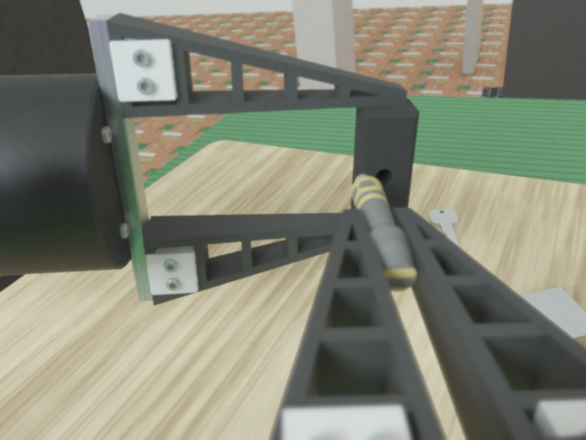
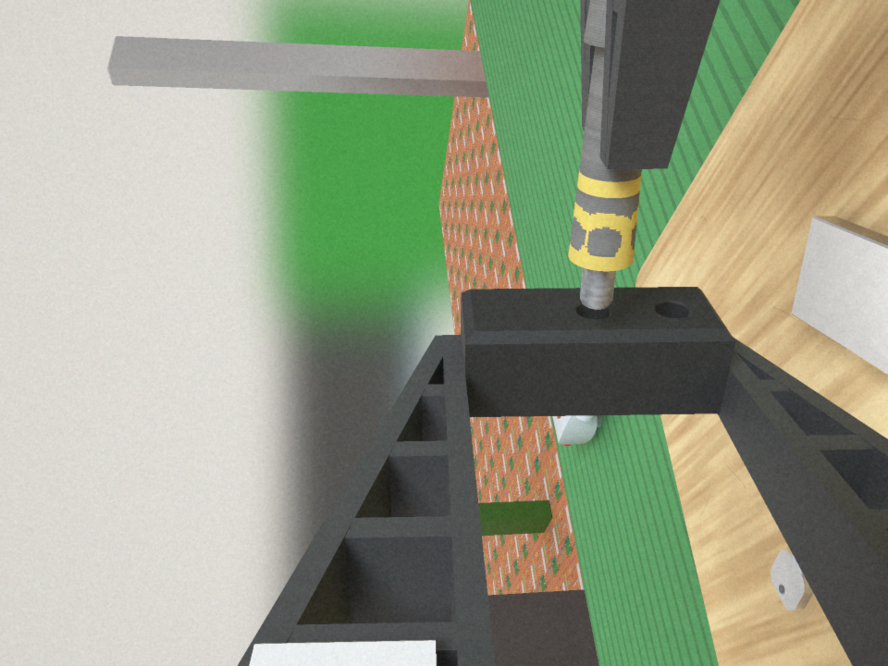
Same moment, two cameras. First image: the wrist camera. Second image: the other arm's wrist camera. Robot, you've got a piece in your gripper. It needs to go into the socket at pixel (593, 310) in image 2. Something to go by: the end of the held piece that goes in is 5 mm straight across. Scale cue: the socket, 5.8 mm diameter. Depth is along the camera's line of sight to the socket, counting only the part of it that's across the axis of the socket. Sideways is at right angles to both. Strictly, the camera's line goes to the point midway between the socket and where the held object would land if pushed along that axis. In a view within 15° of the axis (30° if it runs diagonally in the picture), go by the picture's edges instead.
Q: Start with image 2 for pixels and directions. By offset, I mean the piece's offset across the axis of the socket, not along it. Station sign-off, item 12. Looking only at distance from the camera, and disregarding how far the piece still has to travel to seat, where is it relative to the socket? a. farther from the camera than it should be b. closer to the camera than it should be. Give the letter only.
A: b
